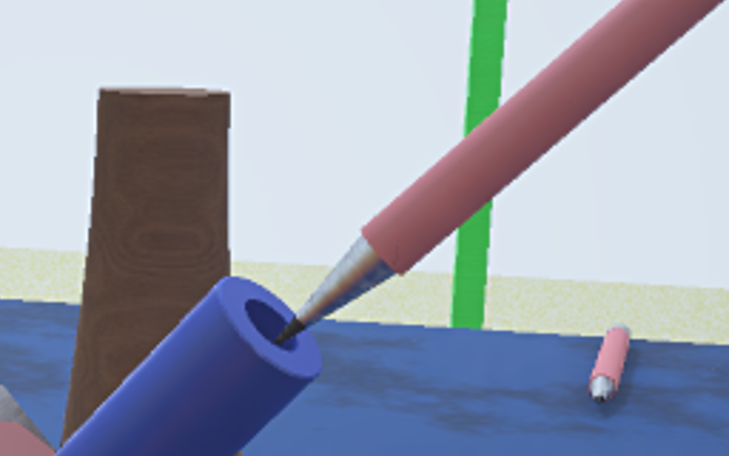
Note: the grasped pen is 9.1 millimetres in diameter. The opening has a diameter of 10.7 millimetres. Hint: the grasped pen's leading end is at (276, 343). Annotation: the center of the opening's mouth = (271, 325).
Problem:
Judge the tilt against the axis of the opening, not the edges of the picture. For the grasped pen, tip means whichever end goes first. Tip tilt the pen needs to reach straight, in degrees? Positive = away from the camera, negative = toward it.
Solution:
+11.3°
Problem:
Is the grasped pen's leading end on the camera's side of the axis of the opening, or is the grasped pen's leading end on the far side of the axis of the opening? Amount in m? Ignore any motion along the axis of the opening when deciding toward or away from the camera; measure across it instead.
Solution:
Camera's side, 0.0079 m
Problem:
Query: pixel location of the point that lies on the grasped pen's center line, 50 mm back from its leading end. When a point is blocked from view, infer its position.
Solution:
(540, 115)
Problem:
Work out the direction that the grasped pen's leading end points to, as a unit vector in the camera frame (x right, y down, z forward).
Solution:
[-0.70, 0.65, 0.28]
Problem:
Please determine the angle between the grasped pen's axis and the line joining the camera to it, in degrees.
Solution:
77.4 degrees
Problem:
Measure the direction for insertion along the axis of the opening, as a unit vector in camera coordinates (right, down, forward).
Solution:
[-0.59, 0.67, 0.45]
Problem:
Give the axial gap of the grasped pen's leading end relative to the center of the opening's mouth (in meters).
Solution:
0.0019 m
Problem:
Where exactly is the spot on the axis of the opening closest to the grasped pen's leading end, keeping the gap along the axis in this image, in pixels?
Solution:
(279, 317)
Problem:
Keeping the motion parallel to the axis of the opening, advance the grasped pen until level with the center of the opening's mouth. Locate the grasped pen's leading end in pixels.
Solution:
(268, 351)
